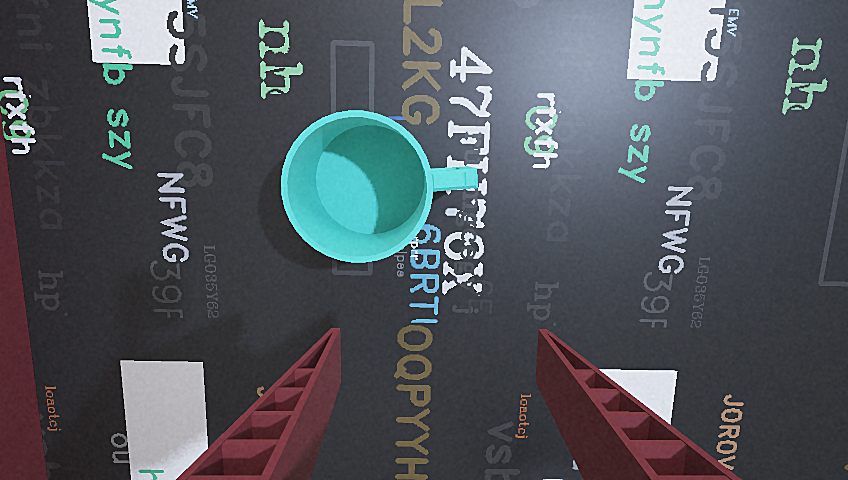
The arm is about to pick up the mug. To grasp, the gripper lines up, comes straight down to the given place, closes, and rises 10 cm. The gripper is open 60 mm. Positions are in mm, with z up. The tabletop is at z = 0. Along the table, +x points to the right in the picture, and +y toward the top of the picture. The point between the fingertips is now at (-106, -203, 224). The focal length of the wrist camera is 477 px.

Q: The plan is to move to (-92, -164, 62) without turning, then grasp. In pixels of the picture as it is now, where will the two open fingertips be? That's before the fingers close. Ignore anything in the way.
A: (401, 187) and (497, 189)

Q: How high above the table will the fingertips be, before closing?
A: 62 mm

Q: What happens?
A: It's held firmly, and lifts cleanly.
